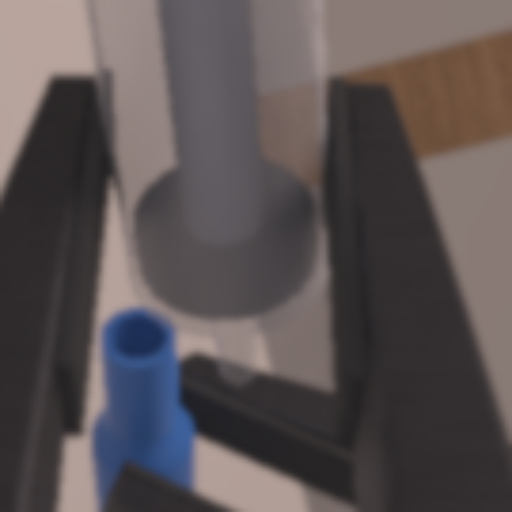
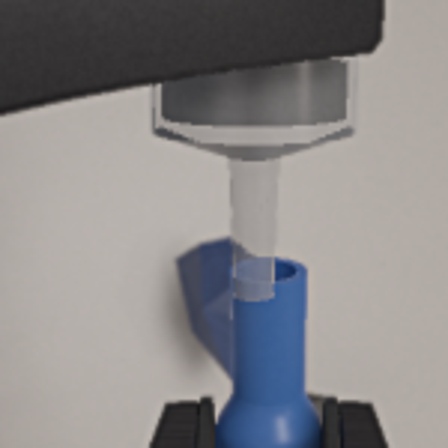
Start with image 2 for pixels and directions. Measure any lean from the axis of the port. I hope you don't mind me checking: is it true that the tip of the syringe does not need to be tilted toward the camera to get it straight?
Yes
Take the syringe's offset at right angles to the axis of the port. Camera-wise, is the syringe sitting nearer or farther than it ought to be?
nearer
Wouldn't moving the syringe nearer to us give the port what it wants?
No
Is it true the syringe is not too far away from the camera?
Yes
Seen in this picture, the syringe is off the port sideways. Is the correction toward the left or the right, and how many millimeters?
Toward the right, 1.8 mm
